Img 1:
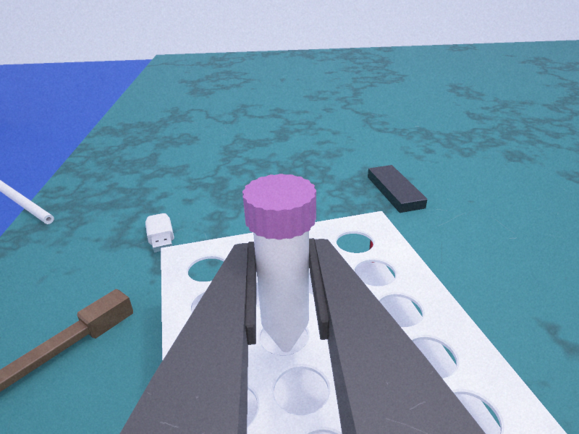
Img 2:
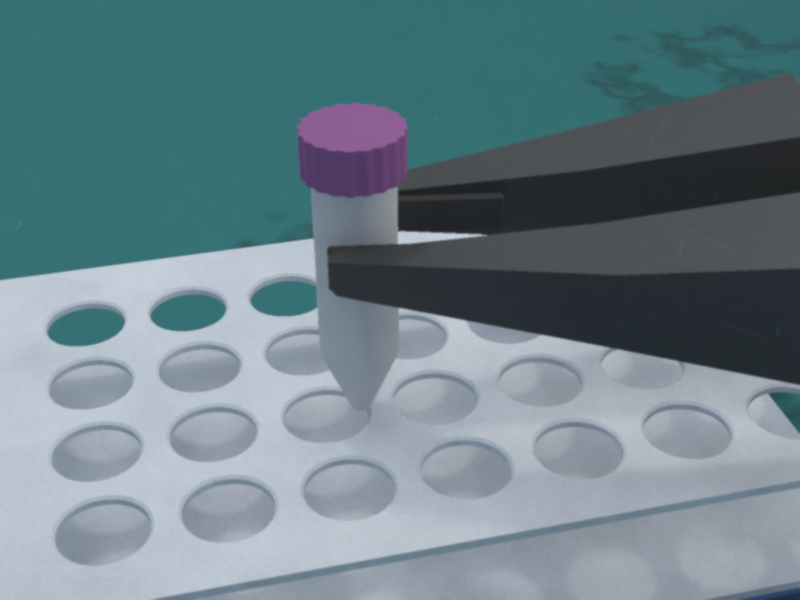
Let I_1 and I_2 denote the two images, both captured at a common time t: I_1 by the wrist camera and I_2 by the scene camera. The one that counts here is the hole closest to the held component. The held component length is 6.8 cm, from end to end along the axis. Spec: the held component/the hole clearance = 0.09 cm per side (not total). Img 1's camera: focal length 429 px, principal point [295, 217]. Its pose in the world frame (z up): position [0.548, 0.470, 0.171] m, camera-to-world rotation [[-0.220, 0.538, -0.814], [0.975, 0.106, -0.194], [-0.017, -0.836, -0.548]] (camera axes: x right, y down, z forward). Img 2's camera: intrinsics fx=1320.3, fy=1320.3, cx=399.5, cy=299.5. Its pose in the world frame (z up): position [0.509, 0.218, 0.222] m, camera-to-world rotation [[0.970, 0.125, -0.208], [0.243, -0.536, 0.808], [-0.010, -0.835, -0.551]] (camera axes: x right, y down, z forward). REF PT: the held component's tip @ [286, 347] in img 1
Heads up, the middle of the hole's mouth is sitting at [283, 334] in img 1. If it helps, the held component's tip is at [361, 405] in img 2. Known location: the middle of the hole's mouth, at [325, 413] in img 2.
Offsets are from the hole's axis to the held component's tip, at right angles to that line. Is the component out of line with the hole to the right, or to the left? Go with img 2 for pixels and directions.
right

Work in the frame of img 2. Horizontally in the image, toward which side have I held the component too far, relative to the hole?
The right.
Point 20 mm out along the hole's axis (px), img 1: [282, 297]
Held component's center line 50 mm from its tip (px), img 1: [281, 241]
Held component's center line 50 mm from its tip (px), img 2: [354, 209]
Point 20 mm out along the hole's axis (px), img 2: [321, 340]
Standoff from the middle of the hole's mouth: 2 mm
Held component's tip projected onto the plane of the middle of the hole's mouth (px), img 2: [361, 410]
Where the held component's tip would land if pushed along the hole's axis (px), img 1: [286, 350]

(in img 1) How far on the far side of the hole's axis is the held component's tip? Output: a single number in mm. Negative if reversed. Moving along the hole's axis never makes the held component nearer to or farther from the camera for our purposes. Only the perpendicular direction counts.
-8

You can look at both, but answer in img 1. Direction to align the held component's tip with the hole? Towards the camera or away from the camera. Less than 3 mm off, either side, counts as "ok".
Away
